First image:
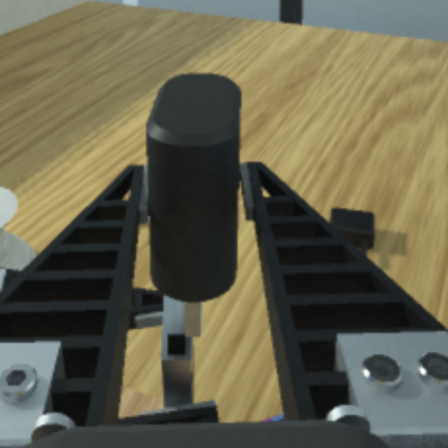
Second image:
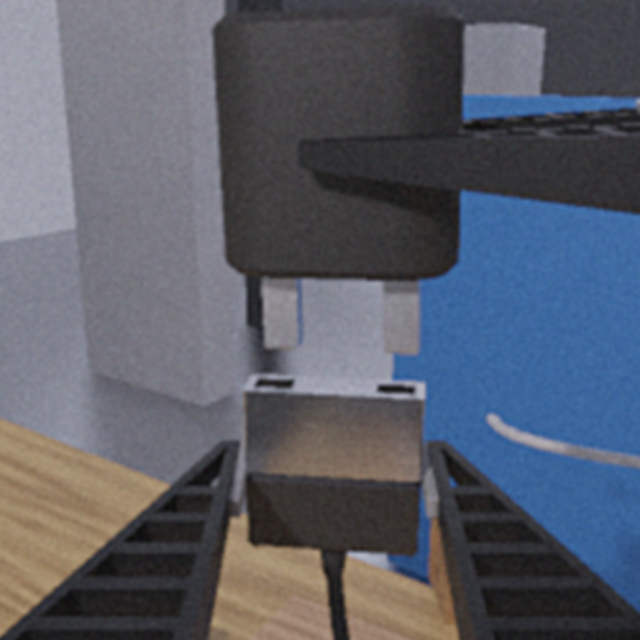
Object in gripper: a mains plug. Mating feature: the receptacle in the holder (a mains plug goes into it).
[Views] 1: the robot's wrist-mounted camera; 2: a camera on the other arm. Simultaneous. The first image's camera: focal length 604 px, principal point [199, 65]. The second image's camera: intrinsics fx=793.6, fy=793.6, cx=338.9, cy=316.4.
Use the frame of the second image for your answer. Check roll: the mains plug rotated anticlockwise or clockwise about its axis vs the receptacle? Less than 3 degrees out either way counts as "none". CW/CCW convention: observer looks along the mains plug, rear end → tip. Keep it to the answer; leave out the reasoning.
Clockwise

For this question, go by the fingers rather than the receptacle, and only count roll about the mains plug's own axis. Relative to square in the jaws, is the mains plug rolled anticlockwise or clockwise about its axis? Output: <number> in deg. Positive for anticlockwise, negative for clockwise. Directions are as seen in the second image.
-5.2

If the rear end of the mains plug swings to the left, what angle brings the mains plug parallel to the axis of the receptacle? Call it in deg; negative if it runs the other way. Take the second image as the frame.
-1.7

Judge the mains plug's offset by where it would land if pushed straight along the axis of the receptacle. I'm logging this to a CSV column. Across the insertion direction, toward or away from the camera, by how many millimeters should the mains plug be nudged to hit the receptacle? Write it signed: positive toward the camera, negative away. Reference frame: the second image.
5.4

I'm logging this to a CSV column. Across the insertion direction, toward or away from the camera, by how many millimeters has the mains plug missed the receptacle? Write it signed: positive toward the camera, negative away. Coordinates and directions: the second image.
-5.4

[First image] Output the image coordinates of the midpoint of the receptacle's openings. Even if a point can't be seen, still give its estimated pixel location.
[177, 312]

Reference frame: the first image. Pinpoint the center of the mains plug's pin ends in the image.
[197, 298]

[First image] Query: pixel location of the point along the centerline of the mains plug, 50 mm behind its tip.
[196, 129]

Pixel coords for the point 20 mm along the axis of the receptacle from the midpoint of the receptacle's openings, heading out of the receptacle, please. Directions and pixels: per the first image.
[175, 252]

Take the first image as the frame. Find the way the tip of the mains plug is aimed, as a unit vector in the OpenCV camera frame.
[0.00, 0.95, 0.33]

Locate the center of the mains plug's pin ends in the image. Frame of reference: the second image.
[342, 348]

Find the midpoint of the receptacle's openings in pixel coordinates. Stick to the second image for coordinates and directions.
[335, 386]

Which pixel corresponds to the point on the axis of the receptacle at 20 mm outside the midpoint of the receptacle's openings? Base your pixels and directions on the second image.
[336, 278]

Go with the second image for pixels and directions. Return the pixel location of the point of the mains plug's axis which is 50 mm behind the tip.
[337, 63]

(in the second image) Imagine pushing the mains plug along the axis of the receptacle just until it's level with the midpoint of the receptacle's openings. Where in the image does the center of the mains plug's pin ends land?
[342, 375]

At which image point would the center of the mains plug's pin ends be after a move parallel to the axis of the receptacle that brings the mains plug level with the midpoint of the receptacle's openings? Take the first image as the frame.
[197, 314]
